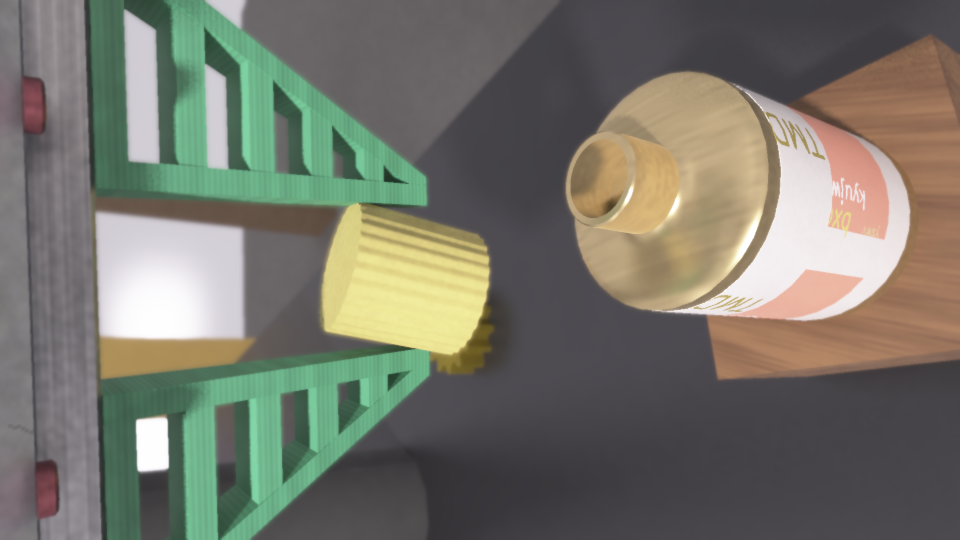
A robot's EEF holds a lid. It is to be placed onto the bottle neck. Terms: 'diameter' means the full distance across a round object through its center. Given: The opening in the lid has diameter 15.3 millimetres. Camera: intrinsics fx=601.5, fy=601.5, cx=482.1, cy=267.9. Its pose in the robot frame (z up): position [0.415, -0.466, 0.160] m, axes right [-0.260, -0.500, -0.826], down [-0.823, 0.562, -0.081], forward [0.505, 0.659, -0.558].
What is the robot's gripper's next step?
Swing the lid's rear end 7 degrees toward the bottom of the picture and 9 degrees to the near side, pivoting on its leading end. Move the lid 20 mm toward the top of the picture and 14 mm to the near side. Then push it straight on.
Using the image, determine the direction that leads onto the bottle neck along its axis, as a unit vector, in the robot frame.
[0.00, 0.00, -1.00]
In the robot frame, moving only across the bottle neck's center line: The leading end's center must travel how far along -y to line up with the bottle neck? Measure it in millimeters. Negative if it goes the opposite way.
23
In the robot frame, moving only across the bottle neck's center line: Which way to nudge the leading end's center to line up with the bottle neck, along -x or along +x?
+x
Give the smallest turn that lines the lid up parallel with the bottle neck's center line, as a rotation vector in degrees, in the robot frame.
[2, -12, 0]
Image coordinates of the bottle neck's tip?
(597, 178)
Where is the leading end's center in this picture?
(459, 293)
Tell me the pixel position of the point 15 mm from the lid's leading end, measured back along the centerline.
(366, 271)
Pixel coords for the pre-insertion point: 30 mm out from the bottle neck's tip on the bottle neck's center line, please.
(414, 136)
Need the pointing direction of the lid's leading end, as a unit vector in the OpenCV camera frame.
[0.88, 0.23, 0.42]
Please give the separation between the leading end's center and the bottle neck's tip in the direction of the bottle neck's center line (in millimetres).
12 mm
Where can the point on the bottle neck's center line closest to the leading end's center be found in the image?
(531, 163)
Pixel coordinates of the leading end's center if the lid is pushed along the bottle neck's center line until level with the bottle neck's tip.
(522, 297)
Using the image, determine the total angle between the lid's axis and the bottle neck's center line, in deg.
12 degrees
